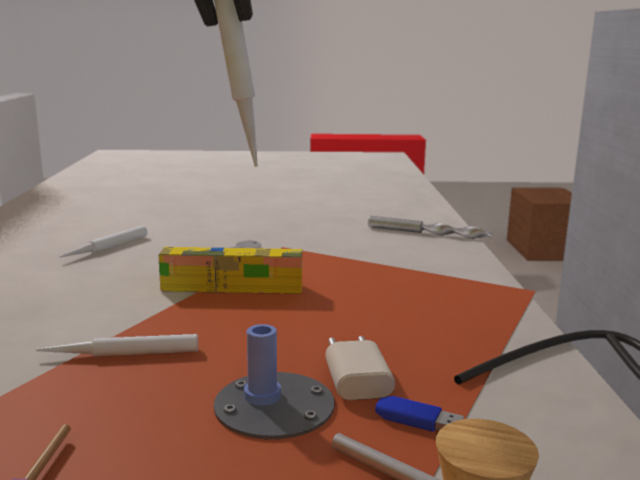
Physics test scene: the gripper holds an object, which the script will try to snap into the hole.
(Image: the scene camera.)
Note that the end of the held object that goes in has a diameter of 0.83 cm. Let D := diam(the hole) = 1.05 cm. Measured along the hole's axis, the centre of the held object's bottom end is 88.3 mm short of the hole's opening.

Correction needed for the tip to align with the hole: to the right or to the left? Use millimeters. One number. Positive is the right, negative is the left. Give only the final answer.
1.7
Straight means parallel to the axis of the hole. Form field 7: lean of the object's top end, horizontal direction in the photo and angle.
Left, 9°
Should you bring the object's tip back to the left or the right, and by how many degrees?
The left, 9°
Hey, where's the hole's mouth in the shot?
[261, 330]
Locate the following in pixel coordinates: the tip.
[256, 166]
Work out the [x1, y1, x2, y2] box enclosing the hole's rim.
[252, 326, 271, 334]
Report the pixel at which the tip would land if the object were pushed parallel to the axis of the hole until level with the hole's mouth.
[258, 329]
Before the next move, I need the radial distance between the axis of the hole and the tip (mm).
2.1
